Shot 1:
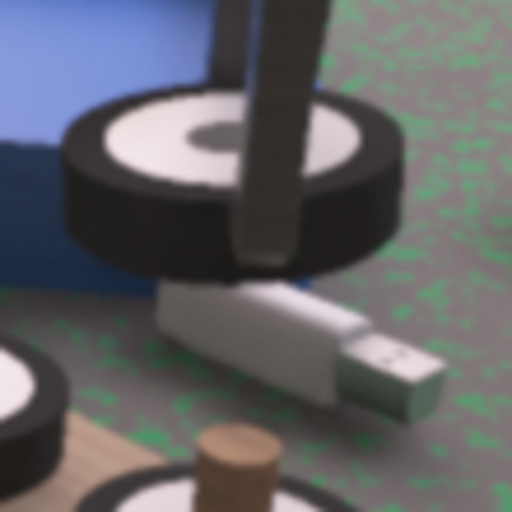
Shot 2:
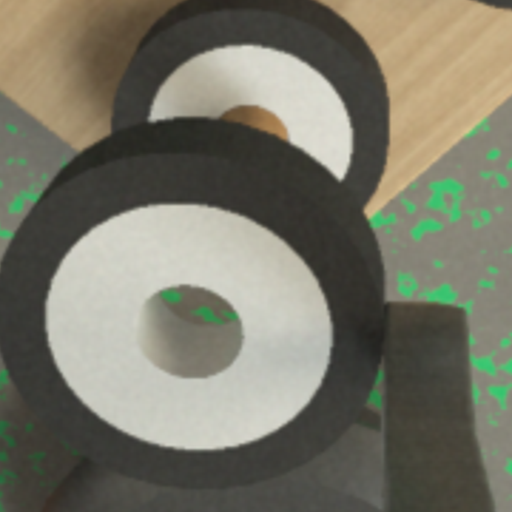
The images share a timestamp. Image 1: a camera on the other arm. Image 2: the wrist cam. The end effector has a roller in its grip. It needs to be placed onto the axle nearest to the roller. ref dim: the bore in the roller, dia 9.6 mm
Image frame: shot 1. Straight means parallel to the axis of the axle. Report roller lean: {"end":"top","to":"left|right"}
{"end":"top","to":"left"}
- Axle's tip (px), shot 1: (240, 444)
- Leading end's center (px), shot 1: (231, 222)
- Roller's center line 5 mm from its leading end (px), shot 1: (231, 176)
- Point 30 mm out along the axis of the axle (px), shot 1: (273, 179)
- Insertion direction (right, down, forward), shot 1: [-0.06, 0.90, 0.43]
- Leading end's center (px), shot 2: (206, 282)
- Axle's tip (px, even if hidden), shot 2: (239, 184)
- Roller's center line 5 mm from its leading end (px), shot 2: (197, 308)
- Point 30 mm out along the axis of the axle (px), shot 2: (199, 345)
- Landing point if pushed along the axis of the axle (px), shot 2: (238, 156)
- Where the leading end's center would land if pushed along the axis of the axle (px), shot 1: (205, 441)
